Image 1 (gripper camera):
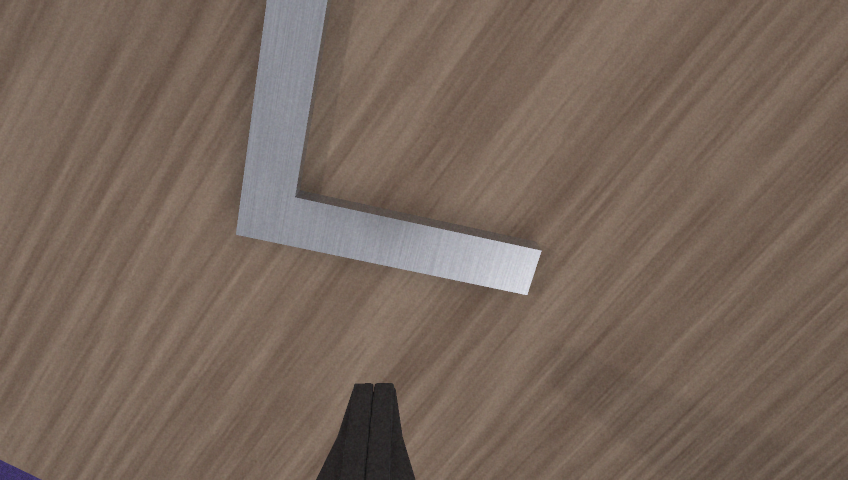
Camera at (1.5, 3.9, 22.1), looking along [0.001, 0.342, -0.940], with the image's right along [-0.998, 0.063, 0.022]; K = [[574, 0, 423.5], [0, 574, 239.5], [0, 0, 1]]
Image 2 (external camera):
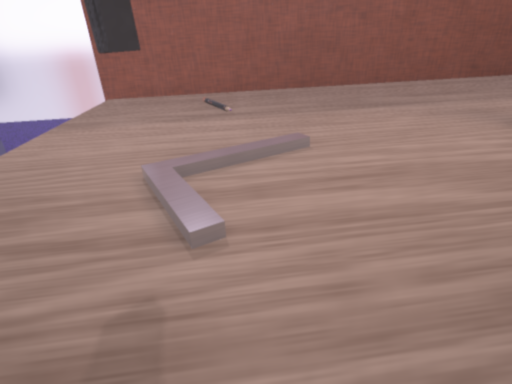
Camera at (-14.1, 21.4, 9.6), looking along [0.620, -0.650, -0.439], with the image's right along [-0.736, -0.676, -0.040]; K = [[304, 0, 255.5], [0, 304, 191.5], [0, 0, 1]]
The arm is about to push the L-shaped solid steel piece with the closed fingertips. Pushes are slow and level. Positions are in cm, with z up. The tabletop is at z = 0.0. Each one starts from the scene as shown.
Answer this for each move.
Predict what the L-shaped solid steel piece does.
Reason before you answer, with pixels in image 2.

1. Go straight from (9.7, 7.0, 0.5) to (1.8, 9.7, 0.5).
Center of mass: (217, 168)
Path: (175, 156) to (207, 189)
Looking along the push, its line passes 2.1 cm right of the center of mass.
Pushing on the right turns it counterclockwise.
Answer: It slides, and turns counterclockwise by about 30° (seen from above).

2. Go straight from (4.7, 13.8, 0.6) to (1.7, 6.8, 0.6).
Center of mass: (217, 168)
Path: (132, 197) to (237, 175)
Looking along the push, its line passes 2.3 cm right of the center of mass.
Pushing on the right turns it counterclockwise.
Answer: It slides, and turns counterclockwise by about 20° (seen from above).

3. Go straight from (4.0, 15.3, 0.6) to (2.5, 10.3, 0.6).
Center of mass: (217, 168)
Path: (115, 209) to (194, 188)
Looking along the push, its line passes 2.7 cm right of the center of mass.
Pushing on the right turns it counterclockwise.
Answer: It slides, and turns counterclockwise by about 10° (seen from above).

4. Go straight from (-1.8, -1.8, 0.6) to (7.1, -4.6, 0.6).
Center of mass: (217, 168)
Path: (335, 153) to (276, 132)
Looking along the push, its line passes 9.9 cm right of the center of mass.
Pushing on the right turns it counterclockwise.
Answer: It slides, and turns counterclockwise by about 25° (seen from above).

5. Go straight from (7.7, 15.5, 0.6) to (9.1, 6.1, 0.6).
Center of mass: (217, 168)
Path: (88, 194) to (187, 154)
Looking along the push, its line passes 4.9 cm left of the center of mass.
Pushing on the left turns it clockwise.
Answer: It slides, and turns clockwise by about 25° (seen from above).

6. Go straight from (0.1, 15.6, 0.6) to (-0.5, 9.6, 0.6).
Center of mass: (217, 168)
Path: (142, 232) to (230, 196)
Looking along the push, its line passes 5.0 cm right of the center of mass.
Pushing on the right turns it counterclockwise.
Answer: It slides, and turns counterclockwise by about 20° (seen from above).
